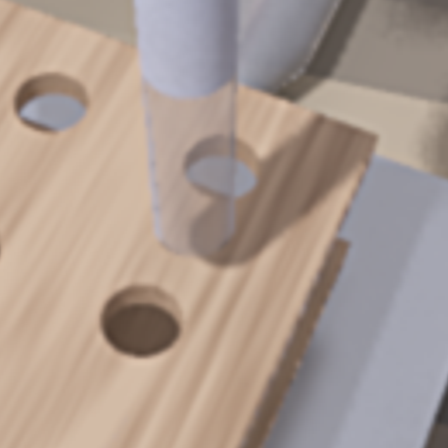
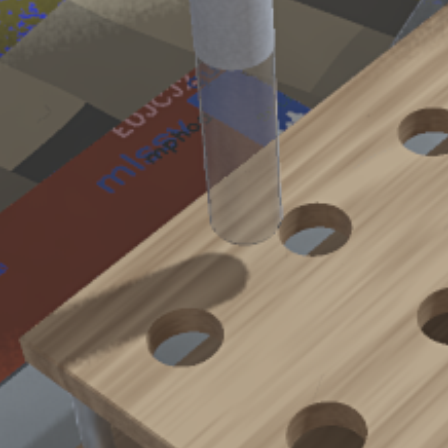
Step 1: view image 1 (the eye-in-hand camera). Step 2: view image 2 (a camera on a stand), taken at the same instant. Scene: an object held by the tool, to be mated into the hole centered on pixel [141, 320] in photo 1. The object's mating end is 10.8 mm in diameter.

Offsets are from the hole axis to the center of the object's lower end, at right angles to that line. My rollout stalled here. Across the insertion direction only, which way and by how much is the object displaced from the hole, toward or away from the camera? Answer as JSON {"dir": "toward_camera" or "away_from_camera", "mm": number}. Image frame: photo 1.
{"dir": "away_from_camera", "mm": 10}
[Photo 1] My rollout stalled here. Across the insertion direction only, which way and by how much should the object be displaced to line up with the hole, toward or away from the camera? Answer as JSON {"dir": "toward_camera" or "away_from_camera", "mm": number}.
{"dir": "toward_camera", "mm": 10}
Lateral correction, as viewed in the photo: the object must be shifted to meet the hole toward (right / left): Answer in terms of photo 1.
Left
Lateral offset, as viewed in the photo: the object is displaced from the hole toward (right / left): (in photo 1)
Right
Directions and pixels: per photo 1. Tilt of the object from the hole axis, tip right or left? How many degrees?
Right, 3 deg
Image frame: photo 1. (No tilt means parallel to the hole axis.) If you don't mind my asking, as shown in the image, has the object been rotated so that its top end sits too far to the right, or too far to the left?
Its top end sits 3° too far to the left.
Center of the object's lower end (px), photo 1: (193, 226)
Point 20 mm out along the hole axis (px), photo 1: (141, 244)
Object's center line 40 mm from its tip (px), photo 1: (188, 30)
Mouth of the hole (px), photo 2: (315, 229)
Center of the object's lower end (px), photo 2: (246, 221)
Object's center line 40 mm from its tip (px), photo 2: (232, 15)
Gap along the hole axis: 9 mm
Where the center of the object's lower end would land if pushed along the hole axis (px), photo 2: (252, 264)
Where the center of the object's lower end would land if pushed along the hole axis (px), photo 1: (191, 261)
